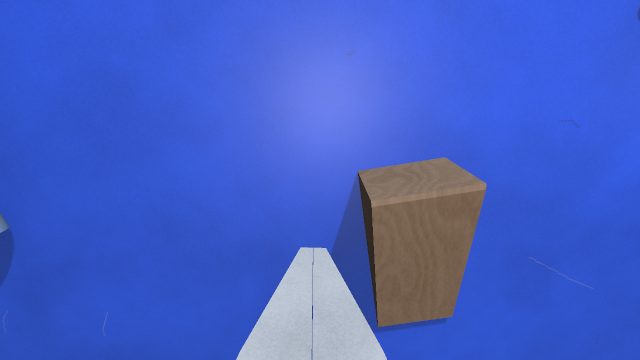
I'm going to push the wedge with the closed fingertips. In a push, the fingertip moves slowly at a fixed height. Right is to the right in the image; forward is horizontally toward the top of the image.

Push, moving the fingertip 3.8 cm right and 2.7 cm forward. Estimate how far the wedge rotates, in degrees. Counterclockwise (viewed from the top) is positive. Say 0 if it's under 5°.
-27
